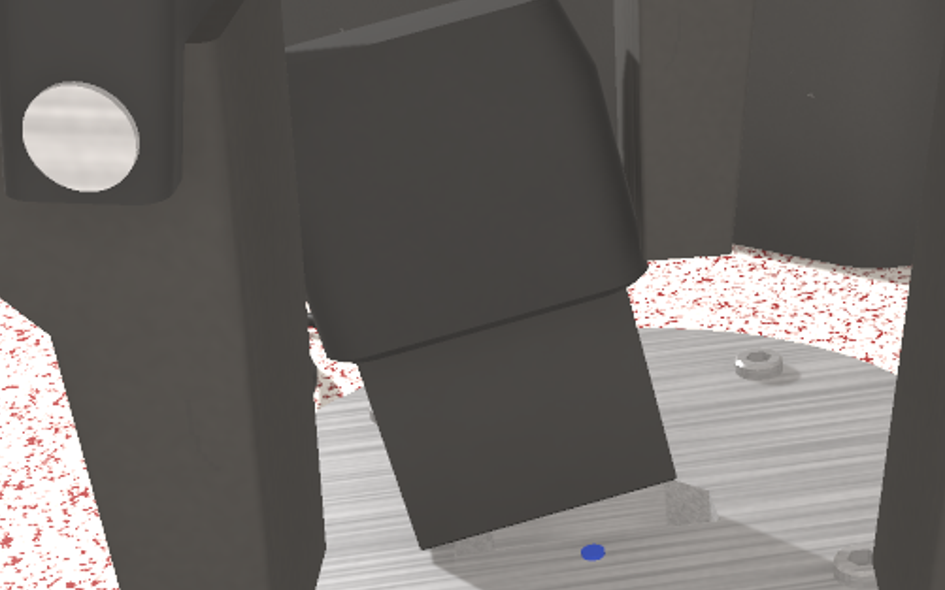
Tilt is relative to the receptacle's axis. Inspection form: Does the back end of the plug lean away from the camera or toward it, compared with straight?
The back end leans 6° away from the camera.

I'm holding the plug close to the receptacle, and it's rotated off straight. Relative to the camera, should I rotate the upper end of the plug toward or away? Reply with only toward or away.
toward

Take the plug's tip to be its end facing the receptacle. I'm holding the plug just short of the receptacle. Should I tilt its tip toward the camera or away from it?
Away from the camera.

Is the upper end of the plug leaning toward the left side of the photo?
Yes

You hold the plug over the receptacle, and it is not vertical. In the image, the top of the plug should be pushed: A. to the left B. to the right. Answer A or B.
B

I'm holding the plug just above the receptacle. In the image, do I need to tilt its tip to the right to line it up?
No

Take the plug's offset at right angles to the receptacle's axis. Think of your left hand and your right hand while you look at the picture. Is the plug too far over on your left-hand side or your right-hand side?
It's too far over on the left-hand side.
